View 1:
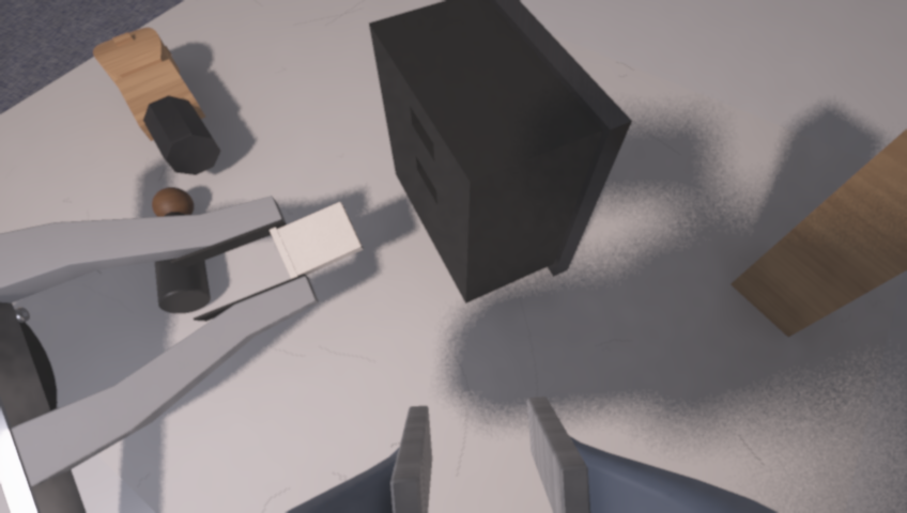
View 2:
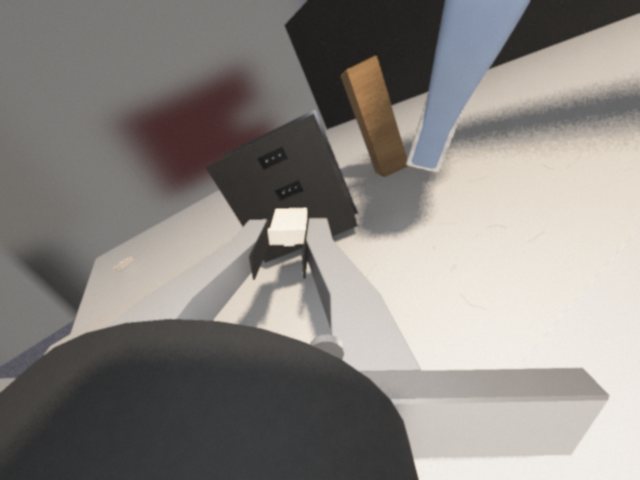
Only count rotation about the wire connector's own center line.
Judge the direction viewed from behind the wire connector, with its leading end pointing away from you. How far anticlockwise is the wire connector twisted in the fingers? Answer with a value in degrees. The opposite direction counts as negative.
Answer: 0
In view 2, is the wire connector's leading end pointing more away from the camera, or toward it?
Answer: Away
